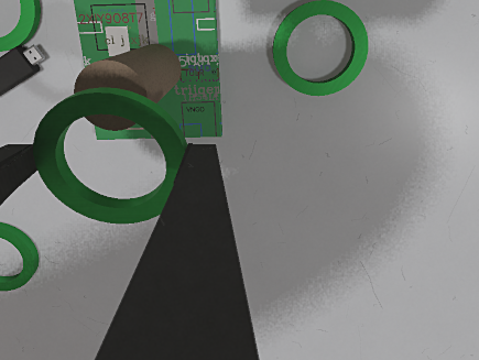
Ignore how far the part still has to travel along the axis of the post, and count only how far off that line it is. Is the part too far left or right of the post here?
right
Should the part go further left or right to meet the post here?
left
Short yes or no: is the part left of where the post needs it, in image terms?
No
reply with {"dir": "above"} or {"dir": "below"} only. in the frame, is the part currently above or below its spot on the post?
{"dir": "below"}
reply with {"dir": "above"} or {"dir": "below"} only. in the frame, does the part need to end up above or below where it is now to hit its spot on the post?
{"dir": "above"}
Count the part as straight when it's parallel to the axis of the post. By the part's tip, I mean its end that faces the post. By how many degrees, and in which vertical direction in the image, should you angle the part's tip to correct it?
6° down
